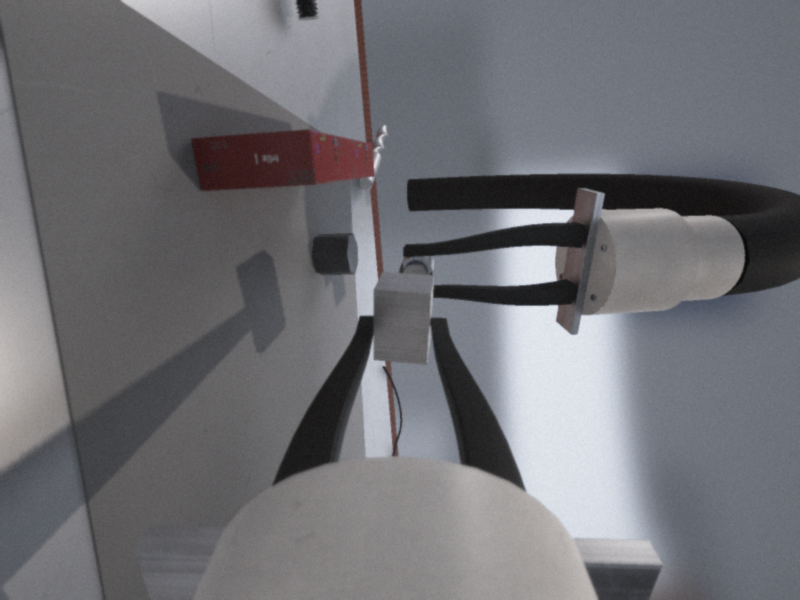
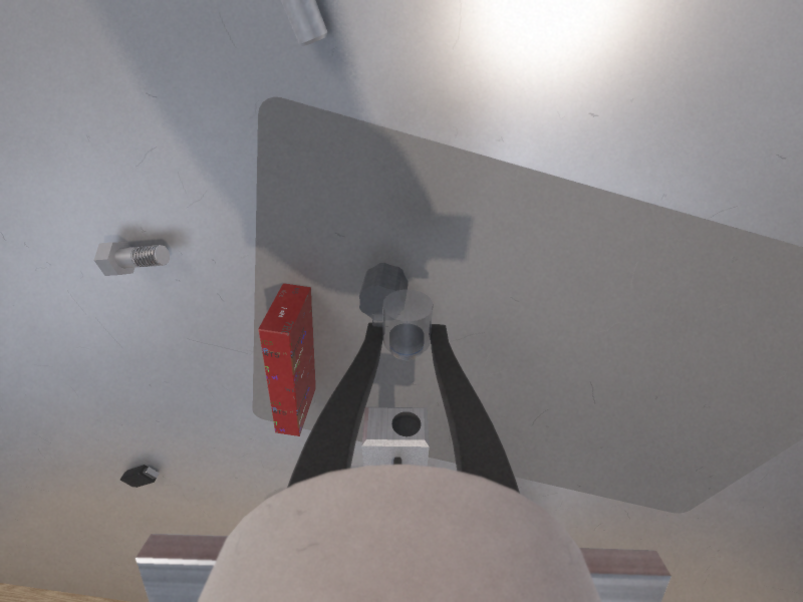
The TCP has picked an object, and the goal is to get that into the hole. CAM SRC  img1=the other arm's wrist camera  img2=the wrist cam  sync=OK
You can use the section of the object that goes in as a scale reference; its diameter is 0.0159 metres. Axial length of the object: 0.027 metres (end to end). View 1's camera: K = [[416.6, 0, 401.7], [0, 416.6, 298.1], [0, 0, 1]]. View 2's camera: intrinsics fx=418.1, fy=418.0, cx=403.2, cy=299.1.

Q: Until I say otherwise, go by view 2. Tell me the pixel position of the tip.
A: (406, 348)
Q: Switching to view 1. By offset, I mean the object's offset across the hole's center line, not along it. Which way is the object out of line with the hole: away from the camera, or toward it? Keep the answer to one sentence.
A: It is out of line toward the camera.
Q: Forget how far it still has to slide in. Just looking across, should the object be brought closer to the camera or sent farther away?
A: farther away
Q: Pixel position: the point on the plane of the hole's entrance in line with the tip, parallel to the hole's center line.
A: (404, 313)
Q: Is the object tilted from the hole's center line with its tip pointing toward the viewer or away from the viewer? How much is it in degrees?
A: 0°
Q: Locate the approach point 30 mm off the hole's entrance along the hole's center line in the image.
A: (413, 293)
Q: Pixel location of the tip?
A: (414, 276)
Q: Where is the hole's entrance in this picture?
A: (407, 315)
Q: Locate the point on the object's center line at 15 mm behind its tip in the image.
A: (417, 268)
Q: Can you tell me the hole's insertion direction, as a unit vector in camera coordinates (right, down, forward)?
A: [-0.12, 0.38, -0.92]
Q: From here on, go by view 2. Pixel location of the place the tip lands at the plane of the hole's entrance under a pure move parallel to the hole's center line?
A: (403, 421)
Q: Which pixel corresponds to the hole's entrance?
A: (406, 423)
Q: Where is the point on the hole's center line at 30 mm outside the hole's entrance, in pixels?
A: (407, 388)
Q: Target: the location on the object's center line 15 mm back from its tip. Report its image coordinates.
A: (407, 324)
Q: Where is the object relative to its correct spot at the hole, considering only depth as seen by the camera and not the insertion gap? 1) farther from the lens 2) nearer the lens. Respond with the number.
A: 1
